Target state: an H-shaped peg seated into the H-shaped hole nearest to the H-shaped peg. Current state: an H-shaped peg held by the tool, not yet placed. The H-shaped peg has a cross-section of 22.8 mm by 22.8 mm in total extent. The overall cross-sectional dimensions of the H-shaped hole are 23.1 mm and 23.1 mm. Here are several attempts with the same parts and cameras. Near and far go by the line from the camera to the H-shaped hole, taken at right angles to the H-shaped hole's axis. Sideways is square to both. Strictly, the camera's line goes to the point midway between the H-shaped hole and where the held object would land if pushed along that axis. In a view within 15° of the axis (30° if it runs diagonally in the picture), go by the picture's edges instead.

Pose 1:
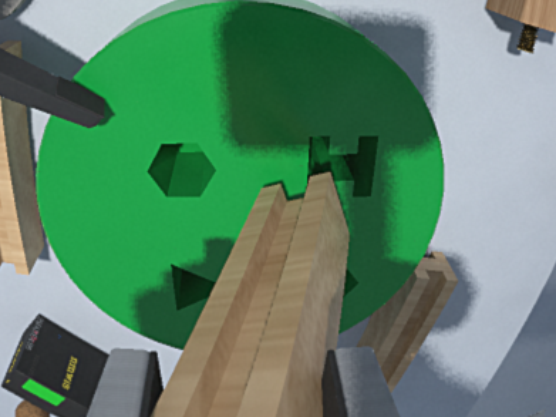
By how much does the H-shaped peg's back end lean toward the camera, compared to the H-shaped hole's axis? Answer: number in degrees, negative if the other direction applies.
+8

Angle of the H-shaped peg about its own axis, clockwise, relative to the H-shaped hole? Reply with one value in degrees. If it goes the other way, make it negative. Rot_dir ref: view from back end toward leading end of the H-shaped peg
-21

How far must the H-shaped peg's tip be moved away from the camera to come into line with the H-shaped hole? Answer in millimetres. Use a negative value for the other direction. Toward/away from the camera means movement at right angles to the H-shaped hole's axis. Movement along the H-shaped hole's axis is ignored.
-4.7

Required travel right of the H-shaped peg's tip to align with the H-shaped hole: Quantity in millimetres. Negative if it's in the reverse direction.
+15.7
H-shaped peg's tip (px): (306, 211)
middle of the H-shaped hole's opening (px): (341, 167)
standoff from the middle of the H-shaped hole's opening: 11.0 mm

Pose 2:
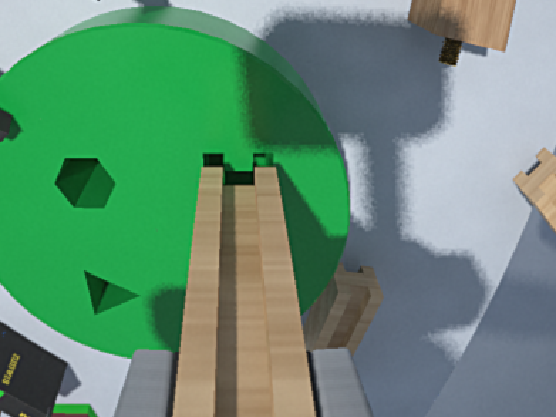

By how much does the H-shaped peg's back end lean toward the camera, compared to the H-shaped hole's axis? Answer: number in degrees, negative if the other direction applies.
0

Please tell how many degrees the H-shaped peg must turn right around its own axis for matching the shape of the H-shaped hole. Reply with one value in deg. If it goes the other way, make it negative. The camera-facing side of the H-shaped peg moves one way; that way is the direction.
0

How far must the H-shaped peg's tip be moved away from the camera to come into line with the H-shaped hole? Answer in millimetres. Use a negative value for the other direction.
0.0

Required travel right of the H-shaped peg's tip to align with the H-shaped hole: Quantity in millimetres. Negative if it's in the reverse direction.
0.0
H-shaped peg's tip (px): (238, 198)
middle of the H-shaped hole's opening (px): (238, 183)
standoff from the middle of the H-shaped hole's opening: 9.8 mm

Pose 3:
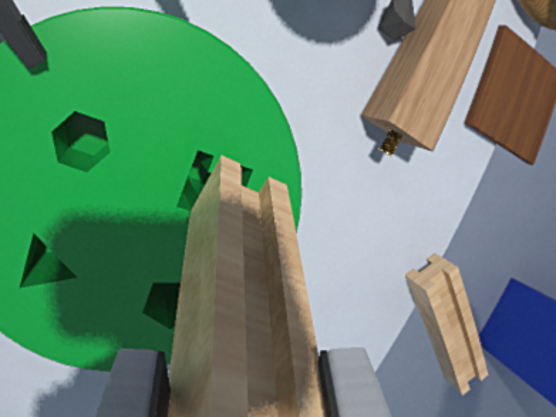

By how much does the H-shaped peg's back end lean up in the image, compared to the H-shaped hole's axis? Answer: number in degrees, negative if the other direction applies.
-15

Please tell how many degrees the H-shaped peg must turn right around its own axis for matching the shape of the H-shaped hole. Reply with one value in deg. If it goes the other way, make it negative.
-3

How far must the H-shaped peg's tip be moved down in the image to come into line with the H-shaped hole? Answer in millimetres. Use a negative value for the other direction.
+4.0

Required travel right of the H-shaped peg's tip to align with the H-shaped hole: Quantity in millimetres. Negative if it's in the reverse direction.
-1.8
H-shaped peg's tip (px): (237, 198)
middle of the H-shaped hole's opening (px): (215, 188)
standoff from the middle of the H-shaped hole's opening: 30.5 mm

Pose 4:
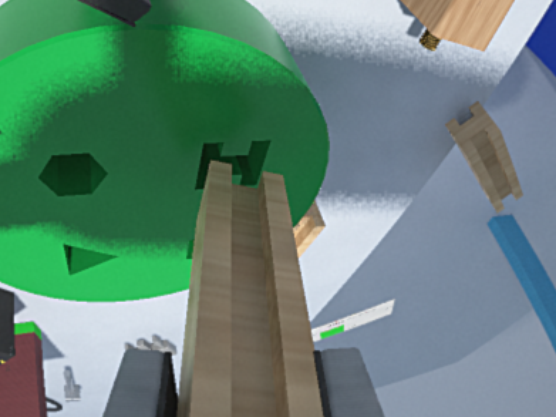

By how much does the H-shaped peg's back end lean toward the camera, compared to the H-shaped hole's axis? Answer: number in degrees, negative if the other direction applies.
+25

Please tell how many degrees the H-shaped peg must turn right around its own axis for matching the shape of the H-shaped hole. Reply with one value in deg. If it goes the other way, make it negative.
-5

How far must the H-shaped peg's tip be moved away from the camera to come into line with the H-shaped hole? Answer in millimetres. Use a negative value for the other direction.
+1.7

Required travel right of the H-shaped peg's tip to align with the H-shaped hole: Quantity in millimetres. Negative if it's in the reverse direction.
+1.2
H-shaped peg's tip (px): (238, 198)
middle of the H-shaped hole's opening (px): (231, 165)
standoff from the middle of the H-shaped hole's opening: 15.2 mm

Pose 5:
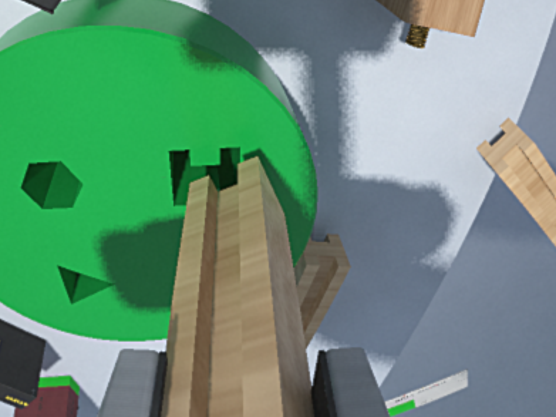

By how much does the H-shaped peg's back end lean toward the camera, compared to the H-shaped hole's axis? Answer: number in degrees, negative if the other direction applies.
+9

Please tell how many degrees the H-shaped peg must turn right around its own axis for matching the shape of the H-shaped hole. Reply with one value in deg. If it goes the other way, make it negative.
+24

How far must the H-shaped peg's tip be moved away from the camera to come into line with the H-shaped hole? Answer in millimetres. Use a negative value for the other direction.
-1.6

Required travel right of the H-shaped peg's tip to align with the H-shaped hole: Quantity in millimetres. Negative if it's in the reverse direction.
-9.6
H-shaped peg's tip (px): (238, 198)
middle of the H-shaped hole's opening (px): (205, 177)
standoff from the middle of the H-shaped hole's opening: 11.4 mm

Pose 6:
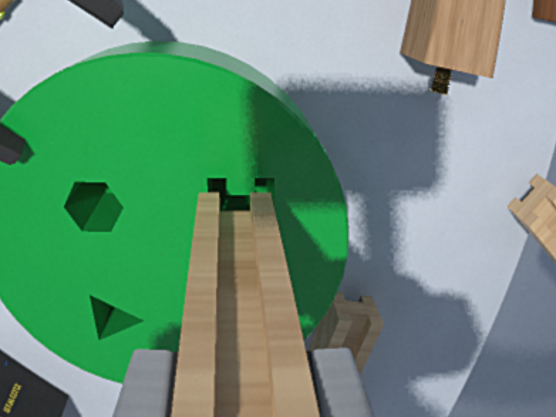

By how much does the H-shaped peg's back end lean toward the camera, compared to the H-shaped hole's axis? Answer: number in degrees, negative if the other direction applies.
+1

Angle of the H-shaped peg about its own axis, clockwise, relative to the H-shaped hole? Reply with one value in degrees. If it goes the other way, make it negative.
0

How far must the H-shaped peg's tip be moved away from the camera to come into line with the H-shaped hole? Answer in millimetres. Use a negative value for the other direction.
-0.2

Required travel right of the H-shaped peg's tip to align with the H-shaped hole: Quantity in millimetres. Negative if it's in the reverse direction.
+2.2
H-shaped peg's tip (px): (234, 225)
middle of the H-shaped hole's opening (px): (240, 208)
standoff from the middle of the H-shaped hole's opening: 12.2 mm

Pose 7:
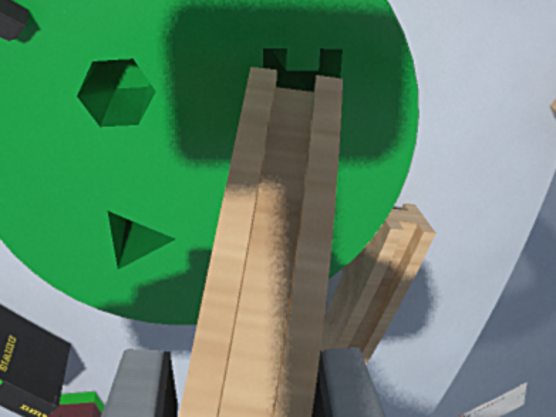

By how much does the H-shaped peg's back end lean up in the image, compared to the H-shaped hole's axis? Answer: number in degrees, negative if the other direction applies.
-30

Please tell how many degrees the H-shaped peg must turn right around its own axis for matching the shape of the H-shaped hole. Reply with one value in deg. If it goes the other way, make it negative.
0

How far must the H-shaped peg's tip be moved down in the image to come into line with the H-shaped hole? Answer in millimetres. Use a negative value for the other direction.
+0.1

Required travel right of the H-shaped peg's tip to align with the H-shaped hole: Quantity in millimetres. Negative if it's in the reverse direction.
+5.1
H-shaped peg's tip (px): (293, 101)
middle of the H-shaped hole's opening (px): (301, 87)
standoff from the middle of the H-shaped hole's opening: 12.3 mm

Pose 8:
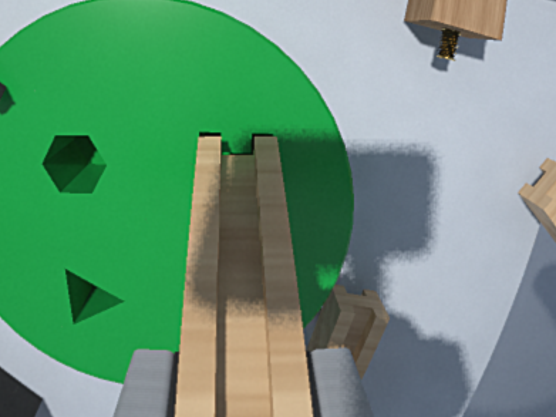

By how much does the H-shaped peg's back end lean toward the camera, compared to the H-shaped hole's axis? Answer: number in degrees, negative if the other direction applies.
-20

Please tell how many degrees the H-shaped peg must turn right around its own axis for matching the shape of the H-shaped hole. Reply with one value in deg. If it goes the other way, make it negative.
+2

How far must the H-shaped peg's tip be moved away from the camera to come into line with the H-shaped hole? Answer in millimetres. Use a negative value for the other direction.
+1.7

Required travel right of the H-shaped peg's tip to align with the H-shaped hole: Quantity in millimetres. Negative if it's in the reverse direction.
-0.7
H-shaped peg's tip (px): (237, 168)
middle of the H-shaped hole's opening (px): (235, 168)
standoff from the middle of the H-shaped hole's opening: 6.1 mm
